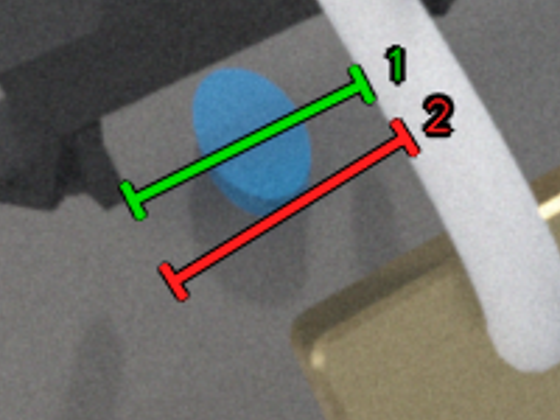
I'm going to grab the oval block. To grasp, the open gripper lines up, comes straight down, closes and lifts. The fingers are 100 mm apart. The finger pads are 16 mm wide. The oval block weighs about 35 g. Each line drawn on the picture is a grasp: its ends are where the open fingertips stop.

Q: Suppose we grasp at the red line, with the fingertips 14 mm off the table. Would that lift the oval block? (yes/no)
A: no
